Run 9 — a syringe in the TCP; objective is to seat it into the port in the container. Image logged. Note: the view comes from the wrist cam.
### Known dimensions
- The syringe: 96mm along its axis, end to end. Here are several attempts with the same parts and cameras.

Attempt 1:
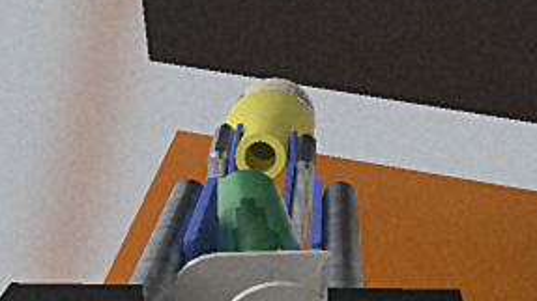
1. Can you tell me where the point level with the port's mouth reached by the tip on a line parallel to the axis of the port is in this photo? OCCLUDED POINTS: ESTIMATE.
(258, 140)

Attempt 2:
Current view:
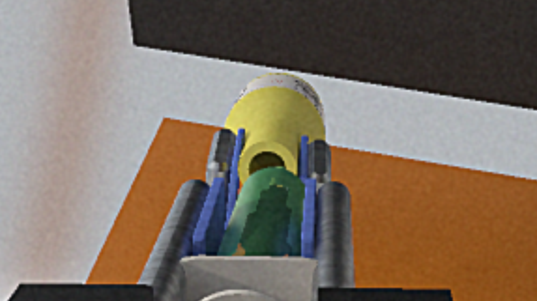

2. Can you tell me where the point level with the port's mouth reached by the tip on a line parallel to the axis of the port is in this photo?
(281, 165)
